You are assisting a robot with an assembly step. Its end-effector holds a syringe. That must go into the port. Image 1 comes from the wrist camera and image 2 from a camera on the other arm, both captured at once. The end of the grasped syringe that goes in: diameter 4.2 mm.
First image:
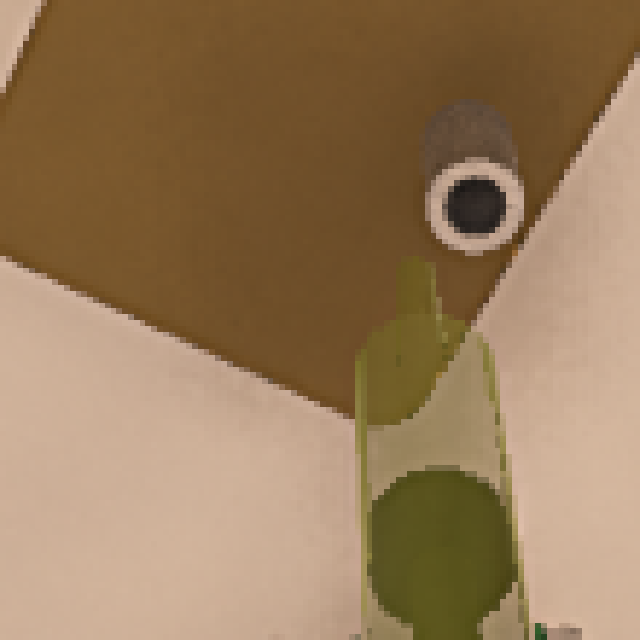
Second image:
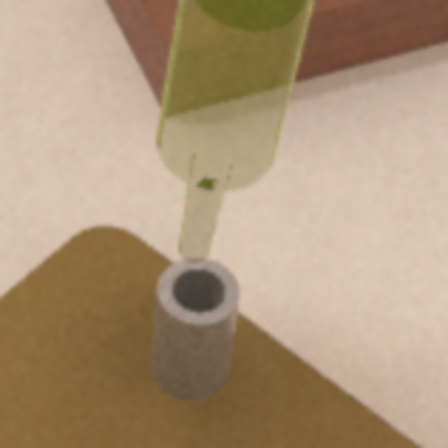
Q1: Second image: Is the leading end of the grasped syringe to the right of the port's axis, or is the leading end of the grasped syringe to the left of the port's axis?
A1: left
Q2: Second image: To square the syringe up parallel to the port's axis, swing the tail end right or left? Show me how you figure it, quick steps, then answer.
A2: Tip at [193, 251]
30 mm back along its center line: [231, 66]
If it were straight, that would be at [214, 64]
The difference has a component of 18.1 px right
At about 10.35 px/mm, that's 18.1 / 10.35 = 1.7 mm
Its tail end leans asin(1.7 / 30) = 3° that way, so its tip points left
Answer: left
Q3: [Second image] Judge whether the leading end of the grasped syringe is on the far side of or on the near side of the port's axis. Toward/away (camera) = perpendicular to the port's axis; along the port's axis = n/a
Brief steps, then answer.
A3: The second image: tip at [193, 251], port at [198, 290]
The first image: tip at [415, 273], port at [475, 206]
Let g be the gap along the axis, d the offset away from the second image's camera, and s the offset to the right in the second image
s ≈ -1.1 mm
In the second image it looks 4.2 mm out along the axis: 0.59 g + 0.81 d = 4.2
In the first image it looks -6.4 mm across the axis (right is positive): 1.0 d - 0.03 s = -6.4
Solving: g = 16.0 mm, d = -6.4 mm
Answer: near side
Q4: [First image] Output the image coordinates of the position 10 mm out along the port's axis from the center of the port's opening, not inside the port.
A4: [481, 248]
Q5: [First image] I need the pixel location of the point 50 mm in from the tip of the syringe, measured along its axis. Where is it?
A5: [444, 597]
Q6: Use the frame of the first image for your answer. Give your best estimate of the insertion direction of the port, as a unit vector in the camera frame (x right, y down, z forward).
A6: [-0.03, -0.59, 0.81]
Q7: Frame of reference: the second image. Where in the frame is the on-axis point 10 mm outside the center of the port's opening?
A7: [204, 239]
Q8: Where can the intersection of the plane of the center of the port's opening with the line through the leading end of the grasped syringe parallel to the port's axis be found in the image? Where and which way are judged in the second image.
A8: [184, 334]
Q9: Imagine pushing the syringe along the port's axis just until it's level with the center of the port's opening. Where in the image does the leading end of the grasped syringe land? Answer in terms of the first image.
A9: [410, 204]
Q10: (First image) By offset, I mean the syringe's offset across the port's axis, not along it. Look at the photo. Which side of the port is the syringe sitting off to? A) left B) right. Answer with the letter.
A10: A
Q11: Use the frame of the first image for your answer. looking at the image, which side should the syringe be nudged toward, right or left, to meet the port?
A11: right
